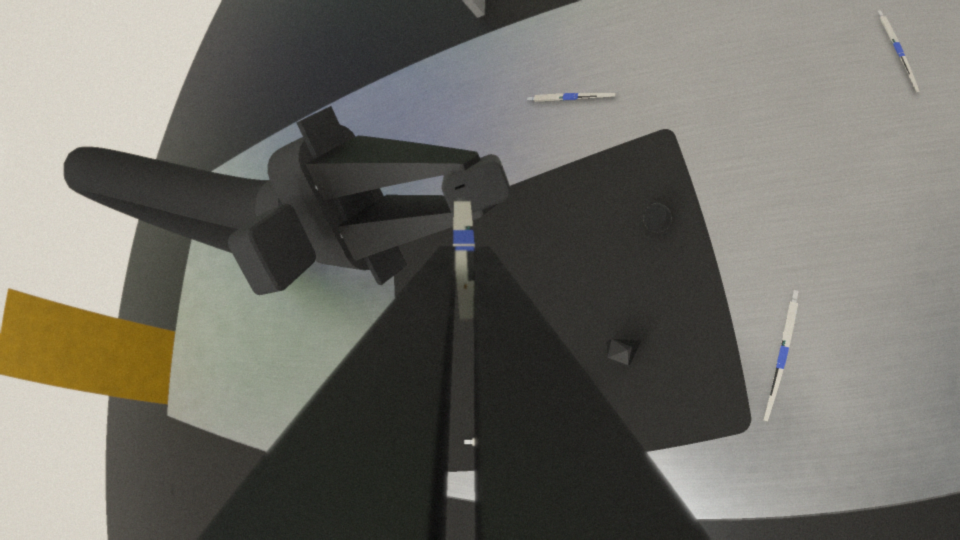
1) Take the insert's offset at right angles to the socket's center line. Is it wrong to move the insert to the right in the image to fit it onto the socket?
Yes
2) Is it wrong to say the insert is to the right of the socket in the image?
No
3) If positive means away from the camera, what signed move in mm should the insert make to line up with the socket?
-2.3 mm
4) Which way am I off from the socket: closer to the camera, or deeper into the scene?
Deeper into the scene.
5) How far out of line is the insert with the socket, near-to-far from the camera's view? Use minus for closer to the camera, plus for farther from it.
+2.3 mm
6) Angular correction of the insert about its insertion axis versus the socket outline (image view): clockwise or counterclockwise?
counterclockwise
